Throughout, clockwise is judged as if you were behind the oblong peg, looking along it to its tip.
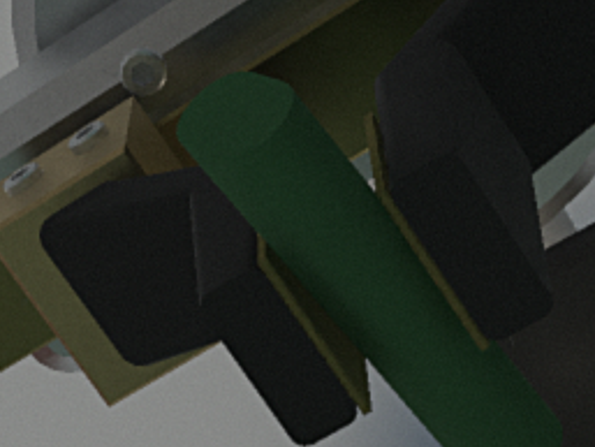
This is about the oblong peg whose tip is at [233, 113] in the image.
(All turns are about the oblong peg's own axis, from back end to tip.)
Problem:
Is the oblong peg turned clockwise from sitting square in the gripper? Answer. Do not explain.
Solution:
yes
